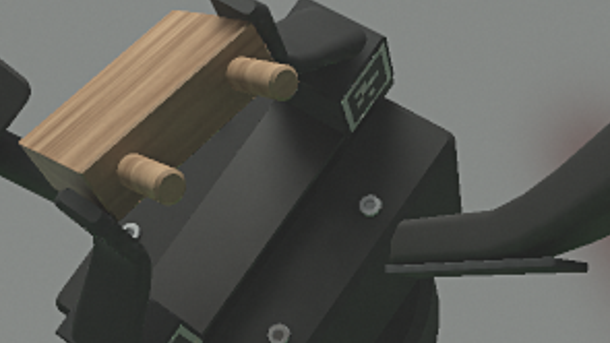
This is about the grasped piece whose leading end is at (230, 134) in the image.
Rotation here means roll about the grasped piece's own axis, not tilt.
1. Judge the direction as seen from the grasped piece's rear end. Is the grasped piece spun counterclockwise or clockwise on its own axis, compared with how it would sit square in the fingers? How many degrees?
13.2 degrees counterclockwise
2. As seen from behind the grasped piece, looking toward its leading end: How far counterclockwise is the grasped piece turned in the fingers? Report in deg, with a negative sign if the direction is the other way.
13.2
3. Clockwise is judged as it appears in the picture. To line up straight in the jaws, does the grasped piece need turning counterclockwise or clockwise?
Counterclockwise
